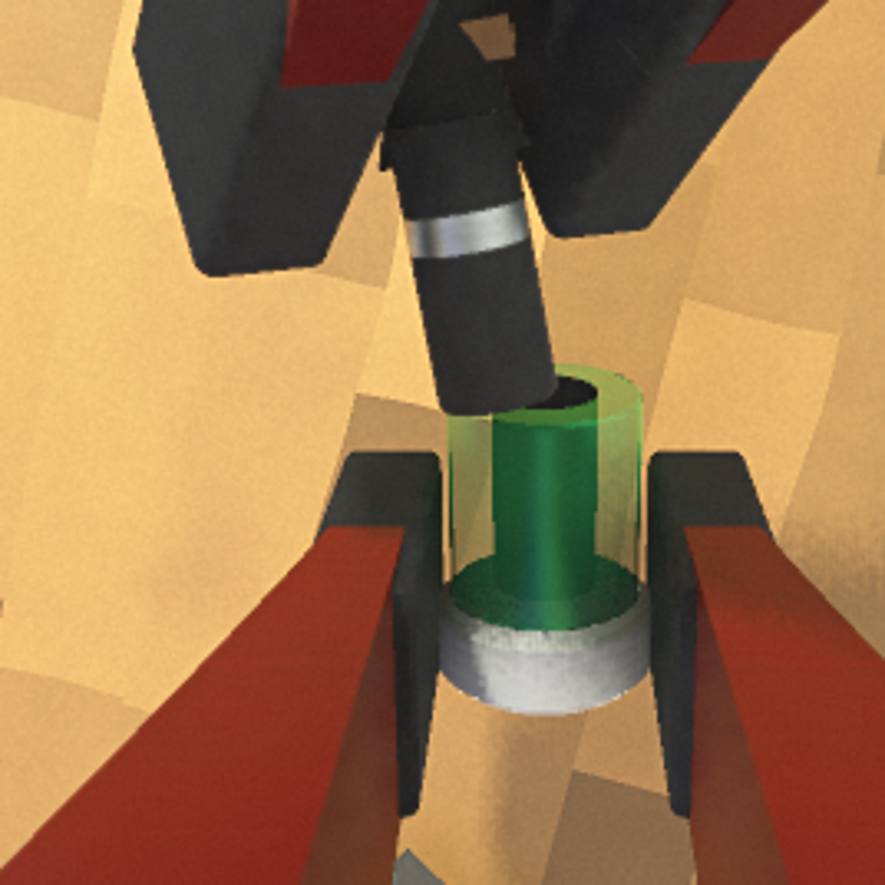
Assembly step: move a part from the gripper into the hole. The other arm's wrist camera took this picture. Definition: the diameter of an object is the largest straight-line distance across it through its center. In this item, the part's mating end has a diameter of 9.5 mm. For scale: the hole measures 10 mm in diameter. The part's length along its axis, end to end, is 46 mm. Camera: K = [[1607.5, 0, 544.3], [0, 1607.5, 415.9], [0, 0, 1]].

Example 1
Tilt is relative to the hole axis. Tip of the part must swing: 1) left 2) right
1
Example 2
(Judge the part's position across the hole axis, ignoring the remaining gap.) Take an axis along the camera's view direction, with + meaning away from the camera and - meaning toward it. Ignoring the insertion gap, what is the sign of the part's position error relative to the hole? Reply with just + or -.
-
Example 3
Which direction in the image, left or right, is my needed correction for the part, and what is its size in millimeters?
Right, 3.9 mm
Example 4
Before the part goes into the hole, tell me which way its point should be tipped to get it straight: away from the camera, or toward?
Away
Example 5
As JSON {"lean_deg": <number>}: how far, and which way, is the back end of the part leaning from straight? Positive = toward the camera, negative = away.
{"lean_deg": -6}
